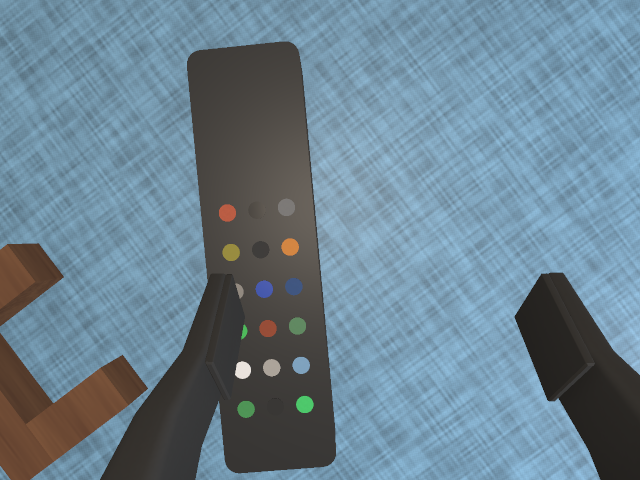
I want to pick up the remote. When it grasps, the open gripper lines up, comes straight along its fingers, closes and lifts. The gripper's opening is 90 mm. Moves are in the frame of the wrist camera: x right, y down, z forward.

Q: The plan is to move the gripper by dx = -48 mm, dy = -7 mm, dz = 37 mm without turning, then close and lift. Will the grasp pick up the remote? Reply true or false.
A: true

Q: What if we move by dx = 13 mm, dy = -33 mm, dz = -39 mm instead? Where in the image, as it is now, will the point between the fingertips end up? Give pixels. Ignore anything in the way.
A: [473, 169]

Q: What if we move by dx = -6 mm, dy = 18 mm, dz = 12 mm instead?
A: [357, 343]

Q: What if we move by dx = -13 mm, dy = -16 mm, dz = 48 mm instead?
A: [333, 244]

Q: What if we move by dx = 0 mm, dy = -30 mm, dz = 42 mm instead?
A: [365, 209]
